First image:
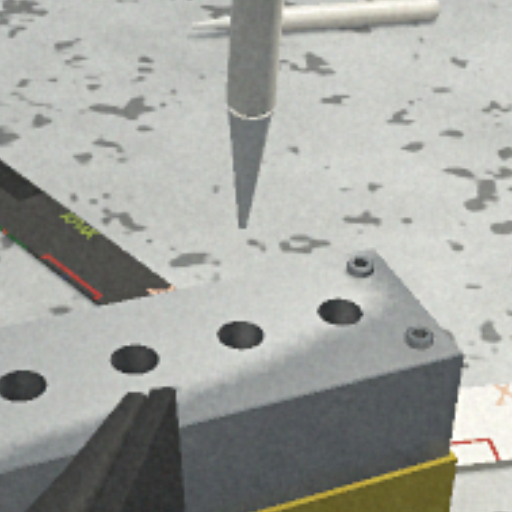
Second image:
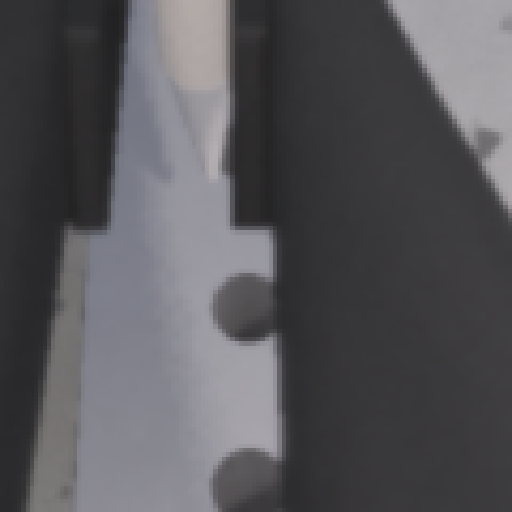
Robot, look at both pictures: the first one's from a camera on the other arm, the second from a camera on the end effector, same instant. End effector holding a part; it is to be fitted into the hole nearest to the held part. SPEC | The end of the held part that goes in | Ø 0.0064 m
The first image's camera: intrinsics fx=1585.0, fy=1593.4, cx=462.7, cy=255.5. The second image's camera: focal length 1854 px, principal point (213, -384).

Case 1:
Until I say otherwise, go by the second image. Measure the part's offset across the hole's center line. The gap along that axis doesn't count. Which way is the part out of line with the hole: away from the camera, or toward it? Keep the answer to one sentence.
It is out of line away from the camera.
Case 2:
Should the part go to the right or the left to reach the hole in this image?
The right
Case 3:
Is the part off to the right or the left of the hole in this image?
The left
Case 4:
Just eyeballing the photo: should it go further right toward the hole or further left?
It should go further right.
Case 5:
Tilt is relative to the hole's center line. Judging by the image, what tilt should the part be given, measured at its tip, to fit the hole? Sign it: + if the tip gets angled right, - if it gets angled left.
-2°
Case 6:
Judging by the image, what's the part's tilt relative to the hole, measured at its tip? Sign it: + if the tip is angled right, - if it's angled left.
2°
